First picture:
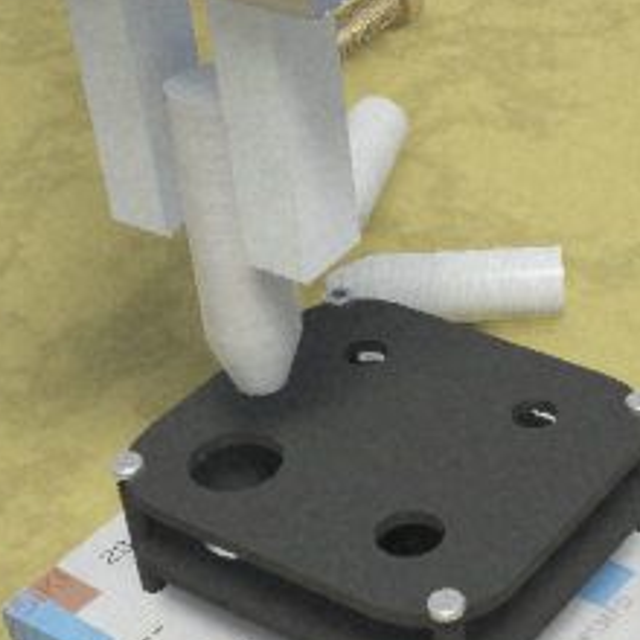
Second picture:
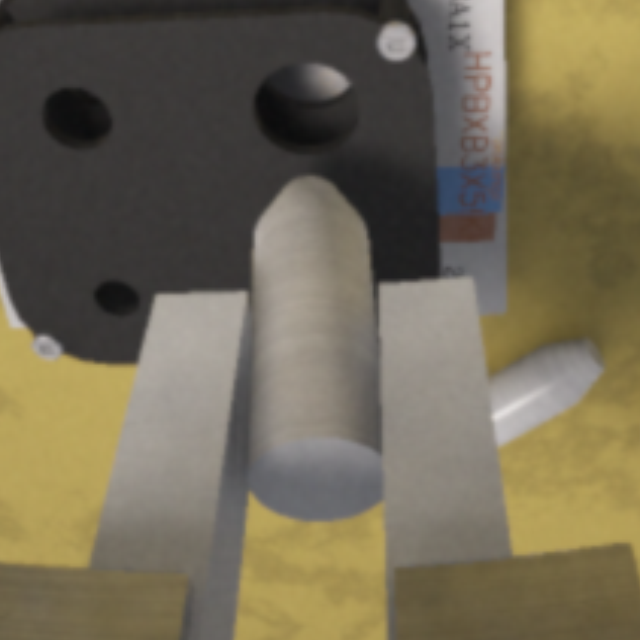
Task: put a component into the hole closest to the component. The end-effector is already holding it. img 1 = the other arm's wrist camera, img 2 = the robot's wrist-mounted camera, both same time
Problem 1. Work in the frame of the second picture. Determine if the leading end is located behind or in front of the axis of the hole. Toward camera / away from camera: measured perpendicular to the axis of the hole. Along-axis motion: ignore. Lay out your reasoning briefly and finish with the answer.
The second picture: leading end at (309, 198), hole at (306, 110)
The first picture: leading end at (261, 381), hole at (235, 460)
Let g be the gap along the axis, d the offset away from the second picture's camera, and s the offset to the right in the second picture
s ≈ 1.5 mm
In the second picture it looks 14.1 mm out along the axis: 0.5 g + 0.87 d - 0.01 s = 14.1
In the first picture it looks 13.2 mm out along the axis: 0.79 g + 0.35 d + 0.5 s = 13.2
Solving: g = 11.5 mm, d = 9.6 mm
Final answer: Behind
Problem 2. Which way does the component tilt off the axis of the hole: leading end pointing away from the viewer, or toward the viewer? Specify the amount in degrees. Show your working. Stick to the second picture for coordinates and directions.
If it were straight, the component would be seen about 34° from end-on
It's seen about 37° from end-on
Its rear end leans 37 - 34 = 3° away from the viewer, so its leading end points toward the viewer
Final answer: 3° toward
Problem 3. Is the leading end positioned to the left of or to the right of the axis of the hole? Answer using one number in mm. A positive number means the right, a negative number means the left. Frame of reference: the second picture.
1.5
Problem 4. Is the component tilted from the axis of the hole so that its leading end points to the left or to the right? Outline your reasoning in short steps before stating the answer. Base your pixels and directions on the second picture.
Leading end at (309, 198)
50 mm back along its center line: (318, 441)
If it were straight, that would be at (297, 427)
The difference has a component of 21.7 px to the right
At about 8.32 px/mm, that's 21.7 / 8.32 = 2.6 mm
Its rear end leans asin(2.6 / 50) = 3° that way, so its leading end points to the left
Final answer: Left
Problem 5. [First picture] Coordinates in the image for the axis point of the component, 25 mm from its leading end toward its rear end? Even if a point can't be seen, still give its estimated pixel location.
(242, 256)
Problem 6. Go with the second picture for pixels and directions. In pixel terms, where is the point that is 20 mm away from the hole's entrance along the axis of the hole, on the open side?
(301, 176)
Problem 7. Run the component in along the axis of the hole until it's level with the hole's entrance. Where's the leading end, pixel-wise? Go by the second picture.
(311, 160)
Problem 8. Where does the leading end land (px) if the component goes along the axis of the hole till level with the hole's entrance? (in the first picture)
(270, 431)
